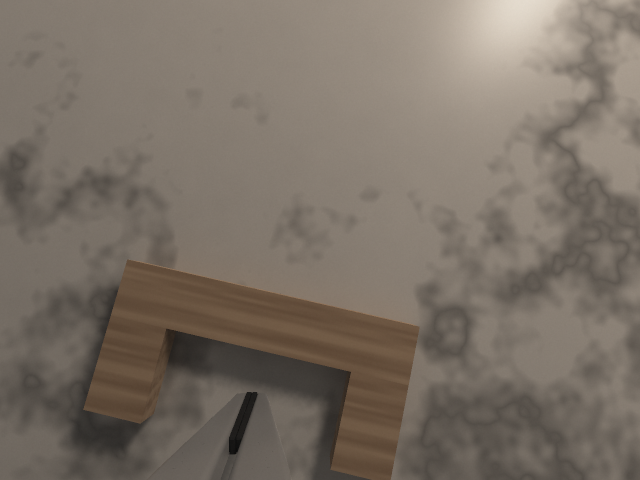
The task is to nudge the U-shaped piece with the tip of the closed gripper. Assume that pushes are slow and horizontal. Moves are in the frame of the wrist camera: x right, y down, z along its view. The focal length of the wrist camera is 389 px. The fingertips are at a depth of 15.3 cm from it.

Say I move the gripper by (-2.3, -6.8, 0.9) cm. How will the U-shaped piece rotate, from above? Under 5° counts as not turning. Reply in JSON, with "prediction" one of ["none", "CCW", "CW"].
{"prediction": "CW"}

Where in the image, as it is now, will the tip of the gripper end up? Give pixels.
(201, 227)

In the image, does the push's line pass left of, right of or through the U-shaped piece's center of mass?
Left of it

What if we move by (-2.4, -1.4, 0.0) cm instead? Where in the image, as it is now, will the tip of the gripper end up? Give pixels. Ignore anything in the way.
(191, 361)
